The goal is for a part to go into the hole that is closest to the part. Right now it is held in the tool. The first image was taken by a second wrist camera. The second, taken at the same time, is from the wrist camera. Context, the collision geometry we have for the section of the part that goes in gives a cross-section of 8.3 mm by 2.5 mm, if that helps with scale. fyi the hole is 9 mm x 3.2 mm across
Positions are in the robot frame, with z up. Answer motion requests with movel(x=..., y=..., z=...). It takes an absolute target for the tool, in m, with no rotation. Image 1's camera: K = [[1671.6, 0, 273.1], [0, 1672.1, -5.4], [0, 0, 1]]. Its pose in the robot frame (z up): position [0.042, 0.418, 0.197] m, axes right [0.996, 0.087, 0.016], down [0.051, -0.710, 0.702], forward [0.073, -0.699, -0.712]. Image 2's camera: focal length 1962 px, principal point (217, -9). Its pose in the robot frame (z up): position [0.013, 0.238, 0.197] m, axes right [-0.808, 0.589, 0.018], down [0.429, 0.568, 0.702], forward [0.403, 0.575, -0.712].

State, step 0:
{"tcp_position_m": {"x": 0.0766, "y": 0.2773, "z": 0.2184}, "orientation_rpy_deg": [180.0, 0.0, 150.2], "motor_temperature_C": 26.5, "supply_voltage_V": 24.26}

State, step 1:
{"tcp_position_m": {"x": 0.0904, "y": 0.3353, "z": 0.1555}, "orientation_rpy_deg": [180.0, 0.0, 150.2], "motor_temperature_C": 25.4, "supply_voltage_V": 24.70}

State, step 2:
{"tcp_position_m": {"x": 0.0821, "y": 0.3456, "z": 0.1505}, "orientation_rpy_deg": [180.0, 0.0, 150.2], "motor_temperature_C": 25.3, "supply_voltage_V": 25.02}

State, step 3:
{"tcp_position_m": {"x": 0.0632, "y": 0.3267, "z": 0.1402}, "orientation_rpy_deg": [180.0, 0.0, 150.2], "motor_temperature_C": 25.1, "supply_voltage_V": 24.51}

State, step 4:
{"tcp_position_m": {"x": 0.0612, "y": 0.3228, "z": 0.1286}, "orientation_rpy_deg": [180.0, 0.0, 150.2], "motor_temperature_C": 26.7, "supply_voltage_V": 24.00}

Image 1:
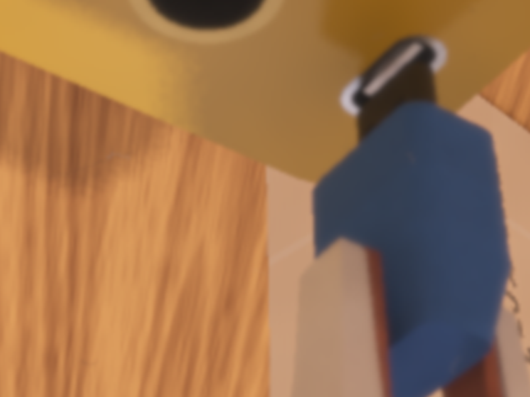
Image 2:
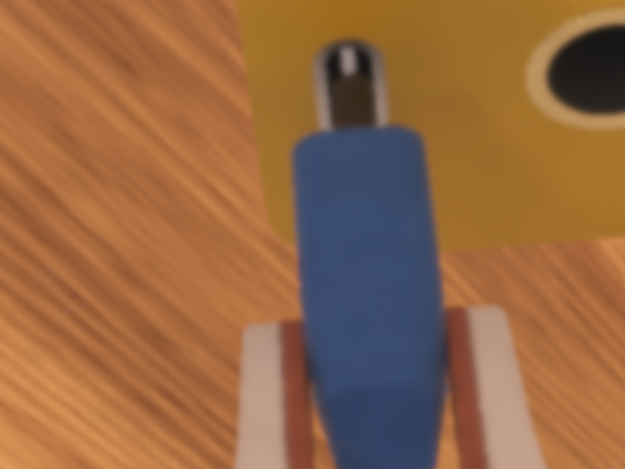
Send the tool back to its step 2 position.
movel(x=0.0821, y=0.3456, z=0.1505)

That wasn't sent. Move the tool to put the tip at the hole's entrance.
movel(x=0.0612, y=0.3227, z=0.1269)
